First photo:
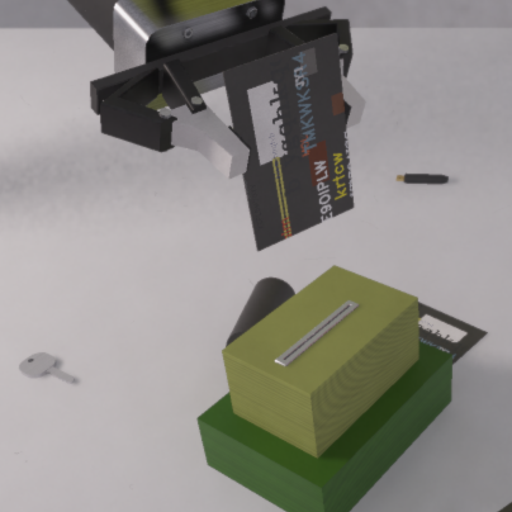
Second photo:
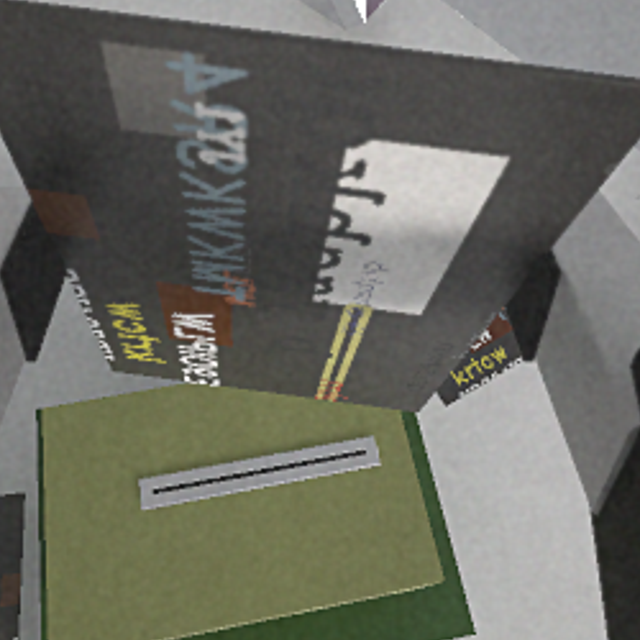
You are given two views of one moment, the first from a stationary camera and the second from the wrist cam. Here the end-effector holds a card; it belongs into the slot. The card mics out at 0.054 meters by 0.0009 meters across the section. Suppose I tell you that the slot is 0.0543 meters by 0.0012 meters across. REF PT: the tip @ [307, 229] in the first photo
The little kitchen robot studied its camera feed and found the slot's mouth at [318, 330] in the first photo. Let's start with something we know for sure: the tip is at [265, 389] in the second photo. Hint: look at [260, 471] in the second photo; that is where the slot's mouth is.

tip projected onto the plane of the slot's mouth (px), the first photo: [317, 334]
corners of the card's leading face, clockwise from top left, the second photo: [121, 368], [410, 406], [410, 411], [120, 373]
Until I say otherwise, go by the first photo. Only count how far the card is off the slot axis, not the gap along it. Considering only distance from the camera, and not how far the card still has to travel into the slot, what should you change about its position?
Move it farther from the camera
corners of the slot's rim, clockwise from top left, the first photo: [284, 357], [348, 305], [350, 305], [286, 358]
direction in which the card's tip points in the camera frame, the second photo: [-0.05, 0.49, 0.87]
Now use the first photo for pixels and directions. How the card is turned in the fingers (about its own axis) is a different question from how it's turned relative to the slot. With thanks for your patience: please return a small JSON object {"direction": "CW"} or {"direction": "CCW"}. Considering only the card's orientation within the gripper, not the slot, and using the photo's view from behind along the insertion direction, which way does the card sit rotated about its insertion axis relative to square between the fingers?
{"direction": "CW"}
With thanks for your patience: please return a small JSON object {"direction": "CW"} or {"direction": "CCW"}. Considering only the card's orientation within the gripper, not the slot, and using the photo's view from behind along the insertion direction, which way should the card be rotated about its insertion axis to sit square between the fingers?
{"direction": "CCW"}
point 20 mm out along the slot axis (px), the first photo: [315, 299]
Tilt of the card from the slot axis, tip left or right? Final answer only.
right
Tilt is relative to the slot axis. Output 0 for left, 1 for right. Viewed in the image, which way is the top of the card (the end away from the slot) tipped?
0
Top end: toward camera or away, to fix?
away
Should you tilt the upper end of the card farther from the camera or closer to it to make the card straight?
farther
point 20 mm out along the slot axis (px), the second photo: [258, 455]
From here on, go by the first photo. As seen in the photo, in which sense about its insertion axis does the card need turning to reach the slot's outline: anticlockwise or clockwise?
anticlockwise
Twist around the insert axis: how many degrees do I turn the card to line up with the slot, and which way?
17°, counterclockwise
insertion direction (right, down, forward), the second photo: [0.00, 0.48, 0.88]
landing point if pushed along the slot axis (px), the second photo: [269, 461]
